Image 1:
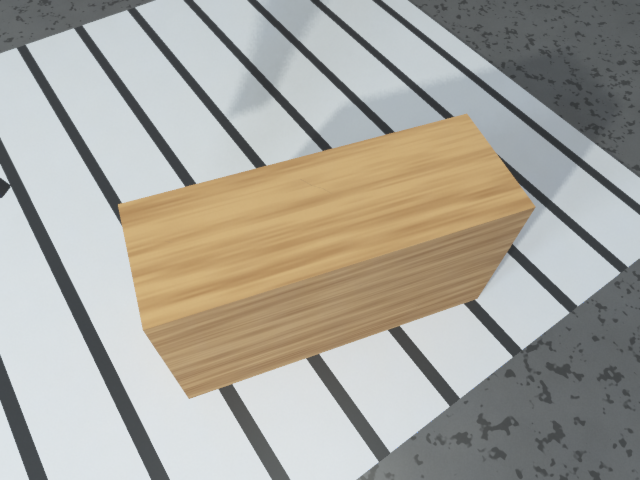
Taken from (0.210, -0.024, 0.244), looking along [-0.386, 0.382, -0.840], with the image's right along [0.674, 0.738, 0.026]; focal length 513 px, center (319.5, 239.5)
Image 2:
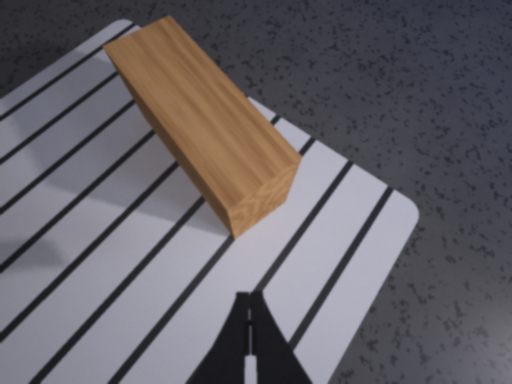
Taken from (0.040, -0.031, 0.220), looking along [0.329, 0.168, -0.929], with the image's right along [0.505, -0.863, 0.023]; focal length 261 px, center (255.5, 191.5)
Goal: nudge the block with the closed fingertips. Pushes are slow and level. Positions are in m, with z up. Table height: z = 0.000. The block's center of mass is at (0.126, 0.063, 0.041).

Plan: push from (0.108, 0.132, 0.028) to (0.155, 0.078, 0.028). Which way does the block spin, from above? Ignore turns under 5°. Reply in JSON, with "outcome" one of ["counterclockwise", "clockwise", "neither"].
{"outcome": "clockwise"}
